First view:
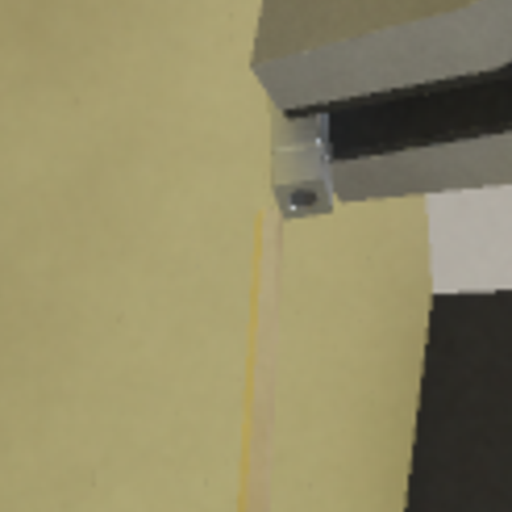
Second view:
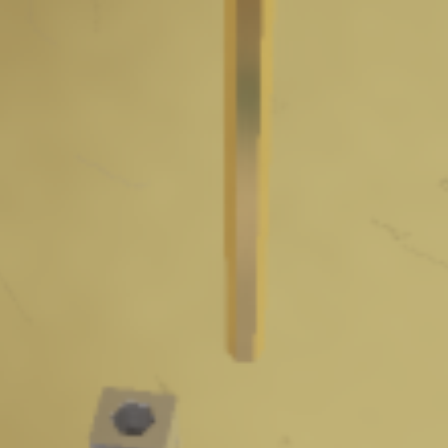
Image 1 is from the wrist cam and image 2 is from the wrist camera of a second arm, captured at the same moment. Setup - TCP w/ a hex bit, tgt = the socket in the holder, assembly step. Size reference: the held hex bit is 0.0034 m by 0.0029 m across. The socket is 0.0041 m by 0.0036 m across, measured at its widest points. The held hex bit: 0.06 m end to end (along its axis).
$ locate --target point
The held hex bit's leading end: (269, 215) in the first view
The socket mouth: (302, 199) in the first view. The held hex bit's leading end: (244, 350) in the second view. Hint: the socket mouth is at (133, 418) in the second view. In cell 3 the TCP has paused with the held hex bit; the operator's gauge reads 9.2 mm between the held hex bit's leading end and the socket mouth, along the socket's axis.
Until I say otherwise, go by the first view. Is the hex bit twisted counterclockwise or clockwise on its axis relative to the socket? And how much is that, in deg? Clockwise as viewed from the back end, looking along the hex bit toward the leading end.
Can't tell exactly from this view: somewhere between 2° clockwise and 28° counterclockwise. I'd look again from closer, or from another side.
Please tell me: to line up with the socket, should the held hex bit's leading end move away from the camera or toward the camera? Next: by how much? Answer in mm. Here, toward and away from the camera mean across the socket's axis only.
Away, 10 mm
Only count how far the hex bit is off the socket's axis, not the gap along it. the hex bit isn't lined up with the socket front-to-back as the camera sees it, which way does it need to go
back, away from the camera
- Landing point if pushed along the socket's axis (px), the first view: (268, 151)
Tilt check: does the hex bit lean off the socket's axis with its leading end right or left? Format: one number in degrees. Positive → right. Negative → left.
4
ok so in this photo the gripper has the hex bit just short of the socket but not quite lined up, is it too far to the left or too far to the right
too far to the left
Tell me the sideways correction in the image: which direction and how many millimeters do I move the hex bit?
Right, 4 mm
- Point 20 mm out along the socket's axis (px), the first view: (308, 336)
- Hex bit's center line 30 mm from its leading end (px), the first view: (256, 447)
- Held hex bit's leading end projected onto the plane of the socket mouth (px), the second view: (245, 414)
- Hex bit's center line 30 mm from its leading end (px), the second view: (248, 56)
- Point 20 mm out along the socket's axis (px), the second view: (114, 270)
